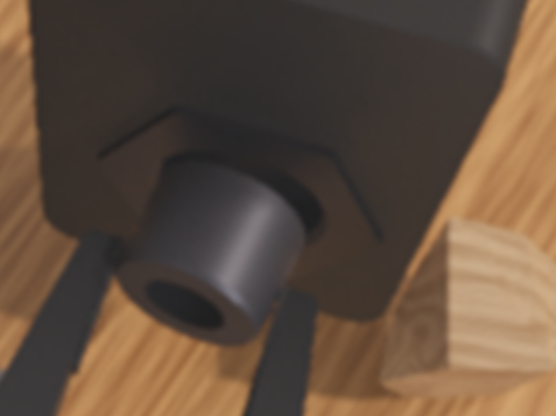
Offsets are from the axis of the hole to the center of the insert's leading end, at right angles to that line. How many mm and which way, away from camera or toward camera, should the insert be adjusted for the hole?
11 mm away from the camera.
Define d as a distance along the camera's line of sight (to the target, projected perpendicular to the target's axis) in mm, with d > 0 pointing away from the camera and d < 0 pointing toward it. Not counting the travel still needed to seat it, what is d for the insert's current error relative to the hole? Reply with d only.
-11
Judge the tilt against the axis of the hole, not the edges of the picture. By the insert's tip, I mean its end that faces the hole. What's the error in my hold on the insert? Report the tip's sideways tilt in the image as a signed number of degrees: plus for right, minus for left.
7°
